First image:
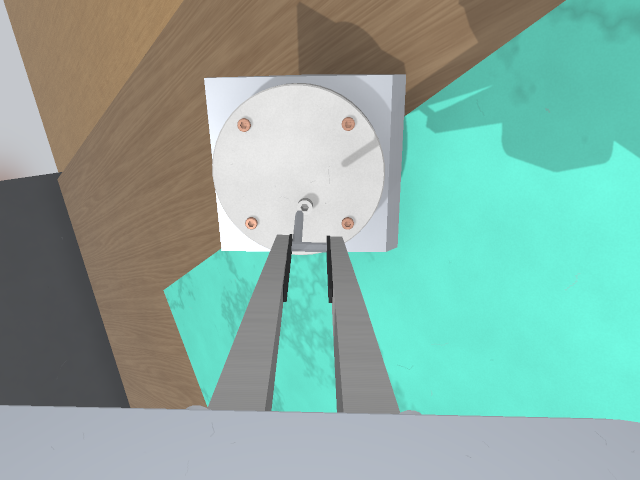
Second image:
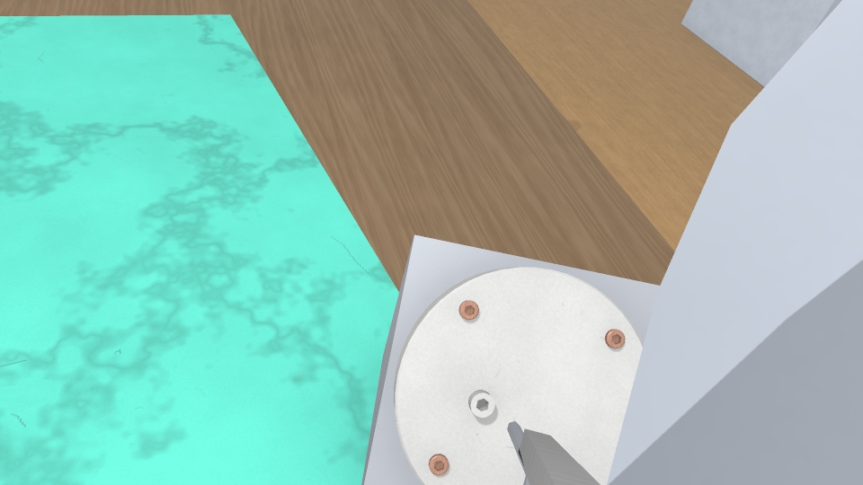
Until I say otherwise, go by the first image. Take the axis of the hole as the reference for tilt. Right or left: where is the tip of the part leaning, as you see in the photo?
left
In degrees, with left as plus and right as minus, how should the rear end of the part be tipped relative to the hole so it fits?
+5°
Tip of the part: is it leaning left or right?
Left.
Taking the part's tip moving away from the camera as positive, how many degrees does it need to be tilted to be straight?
4°
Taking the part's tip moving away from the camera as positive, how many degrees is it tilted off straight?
-4°
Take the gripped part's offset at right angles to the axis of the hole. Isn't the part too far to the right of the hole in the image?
No
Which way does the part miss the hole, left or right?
left
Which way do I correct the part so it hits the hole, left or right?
right
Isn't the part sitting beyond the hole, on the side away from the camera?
No
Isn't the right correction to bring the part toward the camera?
No
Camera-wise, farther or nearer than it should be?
Nearer
